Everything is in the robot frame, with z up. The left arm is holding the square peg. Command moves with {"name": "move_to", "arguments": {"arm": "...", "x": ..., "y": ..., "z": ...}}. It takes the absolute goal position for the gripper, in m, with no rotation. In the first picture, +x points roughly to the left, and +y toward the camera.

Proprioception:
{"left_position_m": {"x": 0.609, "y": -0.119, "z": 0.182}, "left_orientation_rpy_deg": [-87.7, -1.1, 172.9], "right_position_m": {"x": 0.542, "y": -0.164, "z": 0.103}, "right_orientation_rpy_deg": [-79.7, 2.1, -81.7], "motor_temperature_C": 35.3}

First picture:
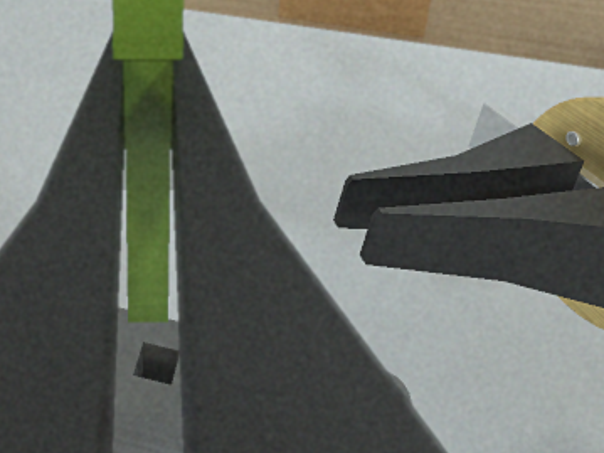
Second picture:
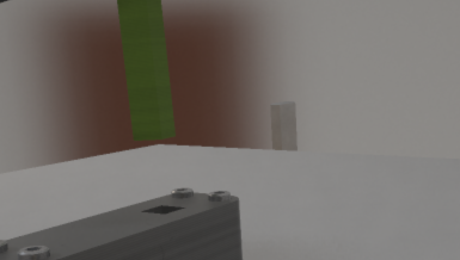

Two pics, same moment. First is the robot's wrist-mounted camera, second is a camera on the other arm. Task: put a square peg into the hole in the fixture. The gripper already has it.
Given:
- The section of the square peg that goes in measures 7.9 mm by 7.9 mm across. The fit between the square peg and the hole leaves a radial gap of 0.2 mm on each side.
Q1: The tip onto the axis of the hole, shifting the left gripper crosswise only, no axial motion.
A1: {"name": "move_to", "arguments": {"arm": "left", "x": 0.607, "y": -0.120, "z": 0.182}}

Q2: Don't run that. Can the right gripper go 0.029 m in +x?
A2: {"name": "move_to", "arguments": {"arm": "right", "x": 0.571, "y": -0.164, "z": 0.103}}
